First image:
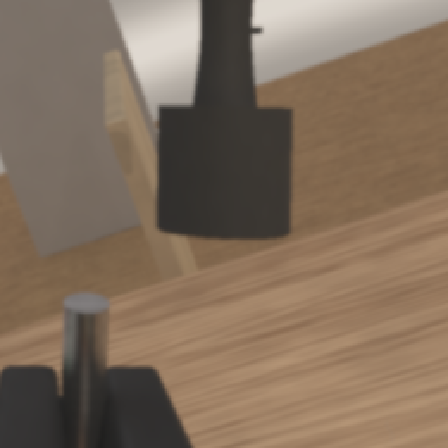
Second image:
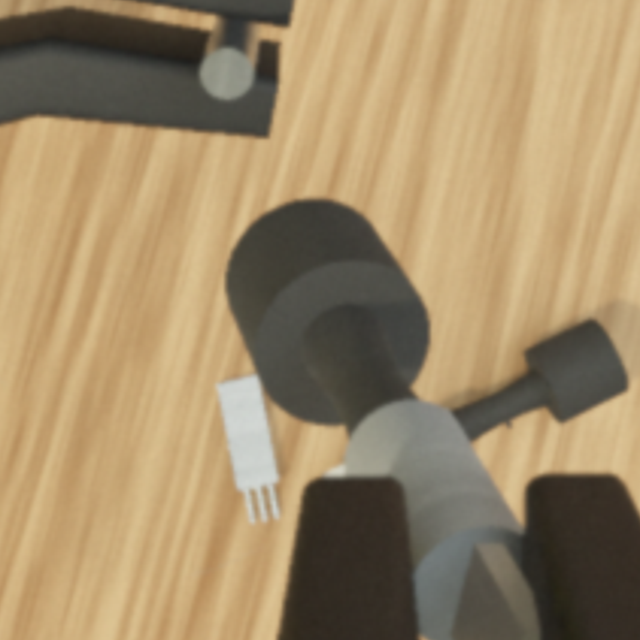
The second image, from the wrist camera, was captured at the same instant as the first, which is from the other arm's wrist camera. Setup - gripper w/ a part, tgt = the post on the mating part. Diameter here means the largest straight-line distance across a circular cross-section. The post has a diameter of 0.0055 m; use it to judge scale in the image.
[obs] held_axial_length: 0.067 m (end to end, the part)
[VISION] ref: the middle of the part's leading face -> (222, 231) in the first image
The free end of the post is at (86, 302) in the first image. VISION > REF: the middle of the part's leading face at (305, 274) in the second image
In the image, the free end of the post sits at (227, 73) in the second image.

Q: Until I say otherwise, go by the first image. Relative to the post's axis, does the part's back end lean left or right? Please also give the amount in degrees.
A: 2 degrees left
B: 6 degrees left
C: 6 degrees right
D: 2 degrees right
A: A
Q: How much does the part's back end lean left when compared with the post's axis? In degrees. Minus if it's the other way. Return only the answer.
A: 2
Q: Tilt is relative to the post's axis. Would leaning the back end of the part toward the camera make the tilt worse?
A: No
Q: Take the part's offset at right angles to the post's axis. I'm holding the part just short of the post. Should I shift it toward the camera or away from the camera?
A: I should shift it toward the camera.
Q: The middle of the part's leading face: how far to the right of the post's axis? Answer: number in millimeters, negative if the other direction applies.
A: 16.3
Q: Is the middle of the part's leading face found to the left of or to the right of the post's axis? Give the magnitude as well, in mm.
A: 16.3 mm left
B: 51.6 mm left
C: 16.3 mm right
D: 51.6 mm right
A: C
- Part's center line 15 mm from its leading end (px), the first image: (224, 117)
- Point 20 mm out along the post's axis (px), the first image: (92, 141)
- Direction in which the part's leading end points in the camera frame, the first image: [-0.02, 1.00, -0.01]
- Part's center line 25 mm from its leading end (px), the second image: (367, 387)
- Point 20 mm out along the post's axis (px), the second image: (214, 130)
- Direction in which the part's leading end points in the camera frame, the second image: [-0.26, -0.26, 0.93]
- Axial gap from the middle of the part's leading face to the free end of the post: 4.8 mm
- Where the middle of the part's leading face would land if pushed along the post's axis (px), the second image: (306, 257)
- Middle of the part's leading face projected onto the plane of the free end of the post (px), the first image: (220, 265)
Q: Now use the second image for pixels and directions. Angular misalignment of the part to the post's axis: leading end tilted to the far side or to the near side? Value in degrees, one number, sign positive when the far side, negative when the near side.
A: -1
